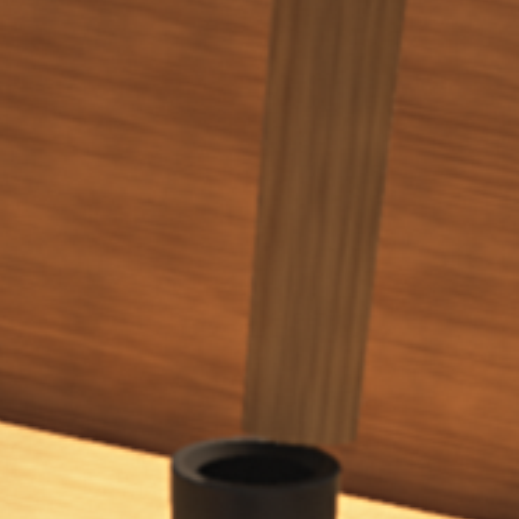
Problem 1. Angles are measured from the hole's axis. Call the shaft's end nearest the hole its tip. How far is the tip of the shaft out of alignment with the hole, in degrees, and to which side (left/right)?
3 degrees, left
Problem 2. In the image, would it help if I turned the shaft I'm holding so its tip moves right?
Yes
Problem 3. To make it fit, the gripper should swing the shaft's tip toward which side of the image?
Right
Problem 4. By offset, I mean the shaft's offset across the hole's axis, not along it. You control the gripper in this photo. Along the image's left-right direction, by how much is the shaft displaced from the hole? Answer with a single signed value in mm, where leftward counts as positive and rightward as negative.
-7 mm
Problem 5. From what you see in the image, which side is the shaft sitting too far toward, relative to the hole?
The right
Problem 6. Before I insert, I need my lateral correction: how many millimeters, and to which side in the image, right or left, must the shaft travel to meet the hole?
7 mm, left
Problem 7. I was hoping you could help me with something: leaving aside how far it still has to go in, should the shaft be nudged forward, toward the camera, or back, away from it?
forward
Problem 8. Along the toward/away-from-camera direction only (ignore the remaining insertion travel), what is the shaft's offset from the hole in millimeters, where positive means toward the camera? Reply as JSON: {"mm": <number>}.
{"mm": -4}
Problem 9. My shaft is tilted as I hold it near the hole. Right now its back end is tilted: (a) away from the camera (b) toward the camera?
a
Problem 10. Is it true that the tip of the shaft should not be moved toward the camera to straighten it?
Yes
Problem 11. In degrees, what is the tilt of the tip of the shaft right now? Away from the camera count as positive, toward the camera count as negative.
-6°
